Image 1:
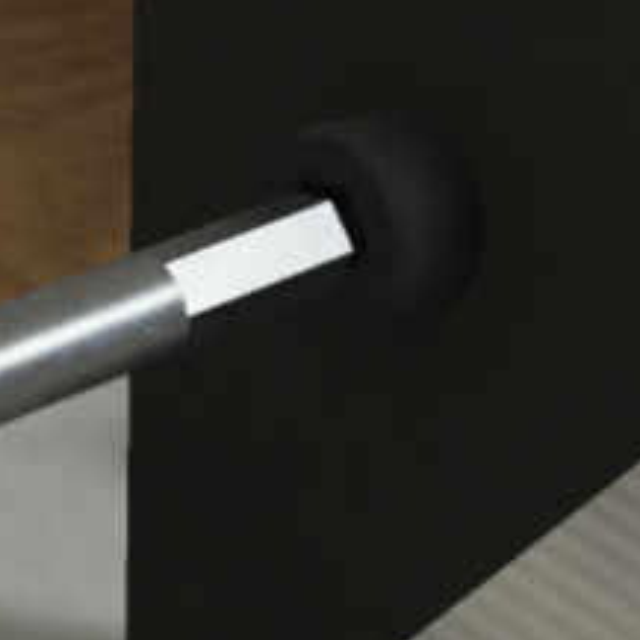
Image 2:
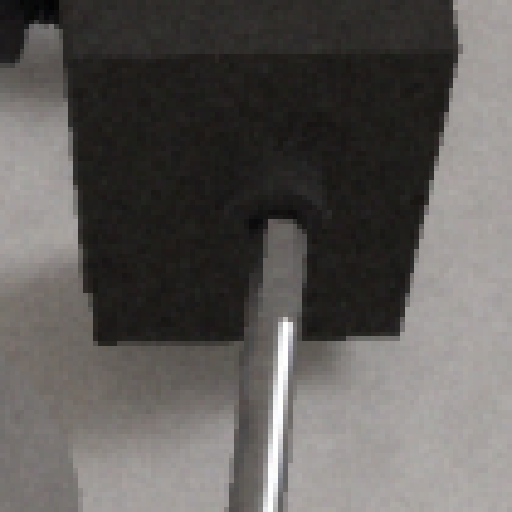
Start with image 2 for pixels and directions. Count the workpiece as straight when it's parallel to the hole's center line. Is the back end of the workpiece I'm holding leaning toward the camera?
No.
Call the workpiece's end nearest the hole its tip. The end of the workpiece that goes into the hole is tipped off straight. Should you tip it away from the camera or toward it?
away
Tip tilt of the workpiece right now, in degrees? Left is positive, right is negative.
-8°
